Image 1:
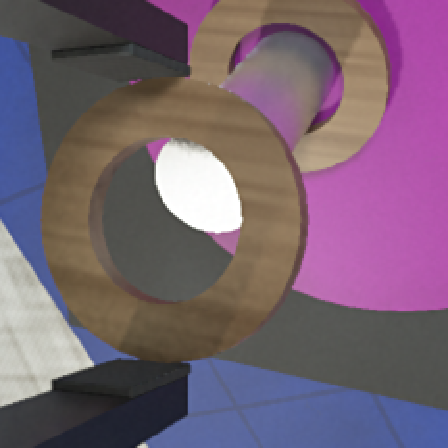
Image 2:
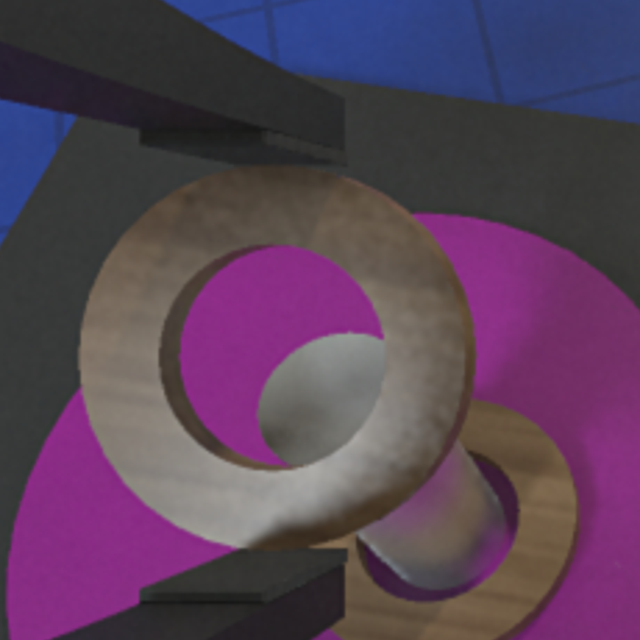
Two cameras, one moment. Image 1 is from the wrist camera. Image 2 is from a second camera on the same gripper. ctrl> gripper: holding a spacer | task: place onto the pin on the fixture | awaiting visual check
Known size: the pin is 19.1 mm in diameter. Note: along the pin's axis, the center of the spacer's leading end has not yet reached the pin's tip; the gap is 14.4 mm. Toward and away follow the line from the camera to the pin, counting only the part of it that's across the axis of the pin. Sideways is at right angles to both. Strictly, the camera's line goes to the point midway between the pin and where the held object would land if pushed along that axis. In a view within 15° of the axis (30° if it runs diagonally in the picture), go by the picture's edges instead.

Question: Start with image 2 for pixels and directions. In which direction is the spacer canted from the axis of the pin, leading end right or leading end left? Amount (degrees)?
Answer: 21° right
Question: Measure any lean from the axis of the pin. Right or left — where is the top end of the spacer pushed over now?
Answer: It is pushed over to the left.
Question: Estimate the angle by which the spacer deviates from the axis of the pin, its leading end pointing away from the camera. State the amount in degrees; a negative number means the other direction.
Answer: 21
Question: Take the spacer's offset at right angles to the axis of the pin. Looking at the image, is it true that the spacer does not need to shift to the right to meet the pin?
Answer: No
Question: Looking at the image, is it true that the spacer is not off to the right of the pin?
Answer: Yes
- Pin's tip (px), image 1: (206, 183)
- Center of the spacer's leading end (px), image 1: (173, 219)
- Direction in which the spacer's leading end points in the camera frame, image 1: [0.42, 0.00, 0.91]
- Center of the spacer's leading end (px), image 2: (290, 355)
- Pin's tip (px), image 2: (335, 399)
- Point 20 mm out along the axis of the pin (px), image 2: (274, 325)
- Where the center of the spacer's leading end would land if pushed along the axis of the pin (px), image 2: (333, 407)
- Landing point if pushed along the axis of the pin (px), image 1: (206, 177)
